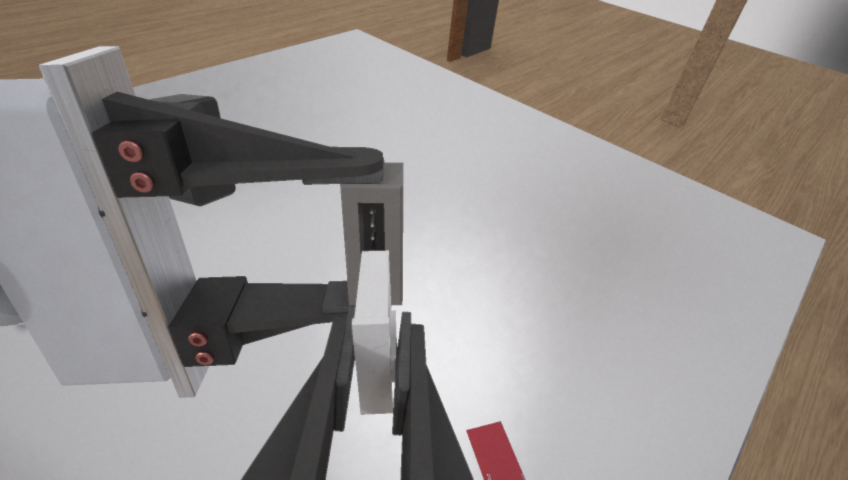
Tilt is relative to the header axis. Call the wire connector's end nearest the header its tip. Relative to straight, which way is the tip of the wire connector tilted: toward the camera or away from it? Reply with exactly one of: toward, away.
away
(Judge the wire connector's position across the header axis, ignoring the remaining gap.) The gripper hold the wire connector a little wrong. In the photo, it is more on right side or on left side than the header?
Right side
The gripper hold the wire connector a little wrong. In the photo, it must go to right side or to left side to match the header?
Left side
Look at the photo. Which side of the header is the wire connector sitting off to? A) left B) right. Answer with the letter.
B
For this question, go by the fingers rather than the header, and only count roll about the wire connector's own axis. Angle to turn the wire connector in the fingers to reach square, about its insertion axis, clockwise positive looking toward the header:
+7°
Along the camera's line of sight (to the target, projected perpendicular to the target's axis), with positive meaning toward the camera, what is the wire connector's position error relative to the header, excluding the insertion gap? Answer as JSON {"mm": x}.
{"mm": -5.1}
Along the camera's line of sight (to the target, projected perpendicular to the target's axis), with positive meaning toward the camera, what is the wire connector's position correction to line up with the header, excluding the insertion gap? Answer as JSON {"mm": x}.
{"mm": 5.1}
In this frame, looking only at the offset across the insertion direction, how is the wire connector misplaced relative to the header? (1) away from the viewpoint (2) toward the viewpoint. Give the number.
1
